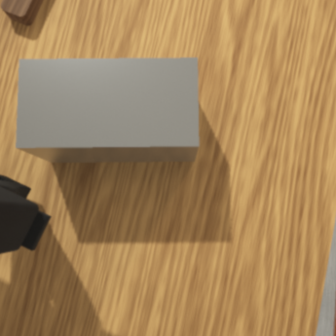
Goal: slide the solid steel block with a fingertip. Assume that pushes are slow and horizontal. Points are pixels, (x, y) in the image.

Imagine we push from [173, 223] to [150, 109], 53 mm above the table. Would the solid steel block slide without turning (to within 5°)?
No.
